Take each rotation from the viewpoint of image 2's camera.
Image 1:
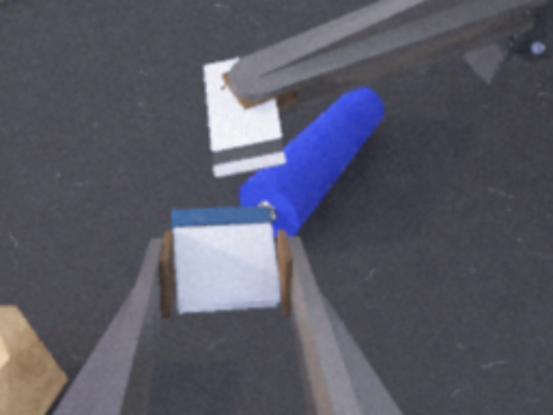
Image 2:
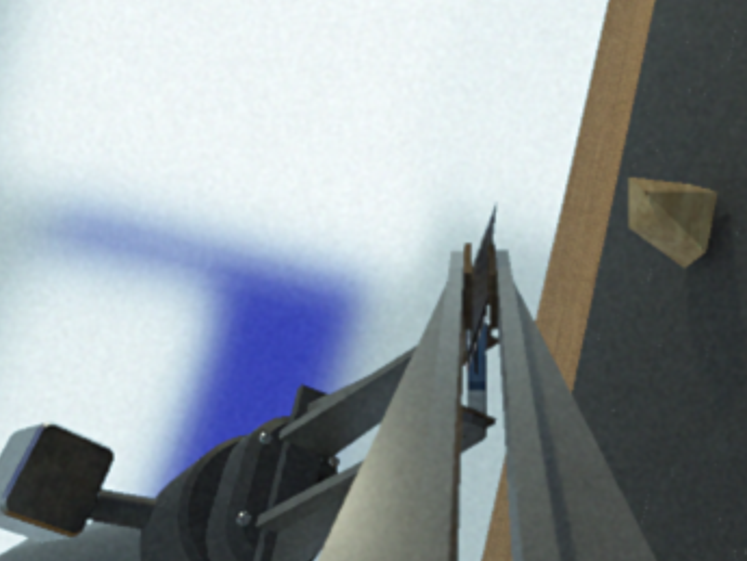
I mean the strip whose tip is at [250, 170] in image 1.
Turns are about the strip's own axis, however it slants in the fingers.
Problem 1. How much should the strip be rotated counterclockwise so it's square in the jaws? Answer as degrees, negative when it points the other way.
16
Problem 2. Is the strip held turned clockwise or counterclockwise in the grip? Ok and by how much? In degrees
16° clockwise
